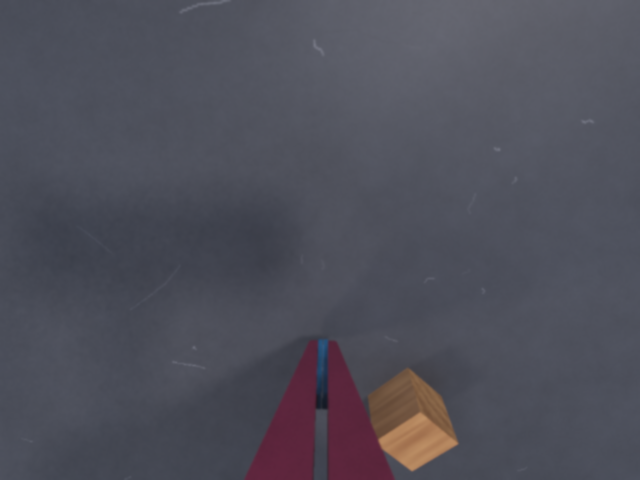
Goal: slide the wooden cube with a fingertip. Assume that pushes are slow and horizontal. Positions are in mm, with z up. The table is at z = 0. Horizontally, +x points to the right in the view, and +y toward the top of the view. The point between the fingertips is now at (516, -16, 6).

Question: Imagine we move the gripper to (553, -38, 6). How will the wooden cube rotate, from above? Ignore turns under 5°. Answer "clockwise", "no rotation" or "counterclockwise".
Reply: clockwise
